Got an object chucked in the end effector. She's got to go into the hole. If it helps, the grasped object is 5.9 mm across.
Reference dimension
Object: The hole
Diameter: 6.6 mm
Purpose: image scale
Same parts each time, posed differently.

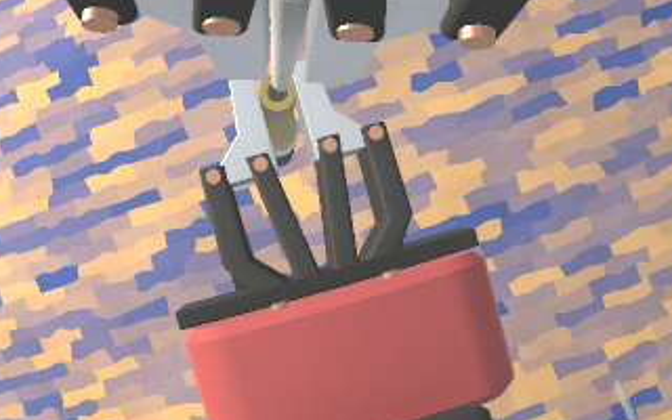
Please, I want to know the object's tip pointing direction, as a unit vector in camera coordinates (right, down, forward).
[-0.04, 0.00, 1.00]

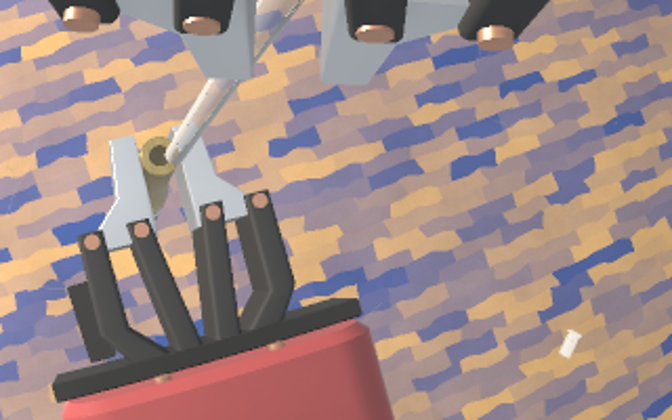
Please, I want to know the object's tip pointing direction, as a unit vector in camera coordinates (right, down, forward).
[-0.31, 0.22, 0.92]

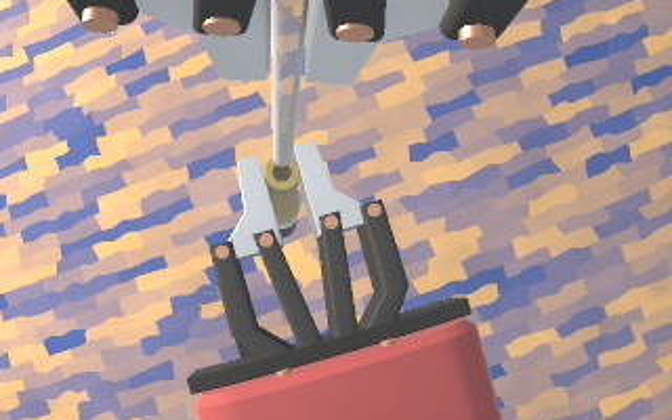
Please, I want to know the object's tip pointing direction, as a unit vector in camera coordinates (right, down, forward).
[-0.04, 0.23, 0.97]

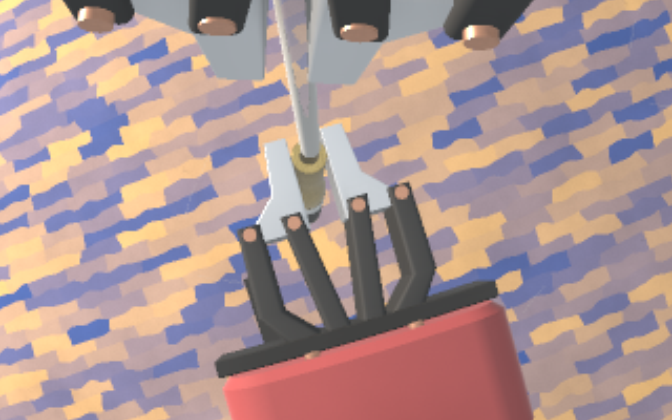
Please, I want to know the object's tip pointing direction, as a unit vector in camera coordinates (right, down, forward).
[0.04, 0.20, 0.98]

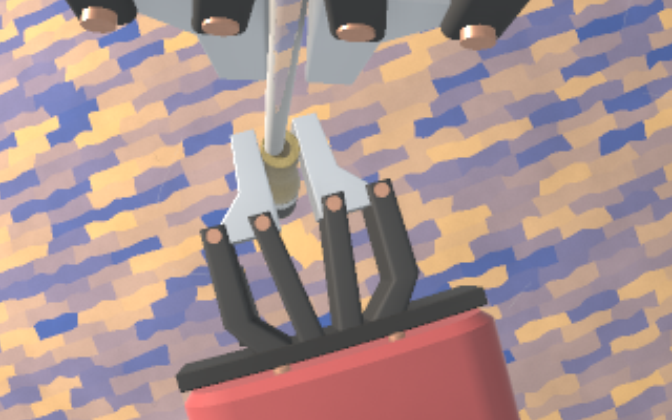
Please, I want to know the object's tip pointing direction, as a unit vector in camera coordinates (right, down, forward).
[-0.06, 0.19, 0.98]

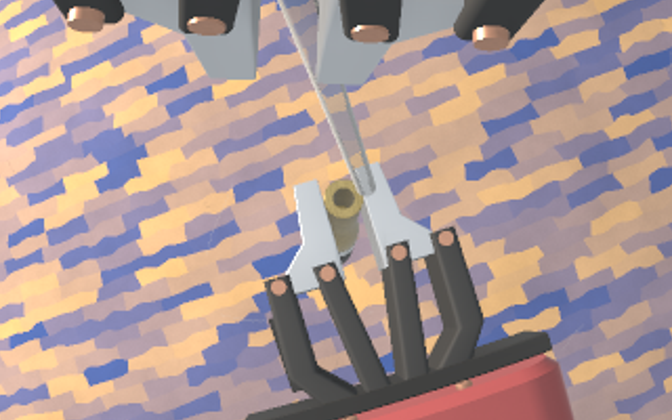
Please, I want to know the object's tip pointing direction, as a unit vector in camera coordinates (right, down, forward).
[0.18, 0.31, 0.93]
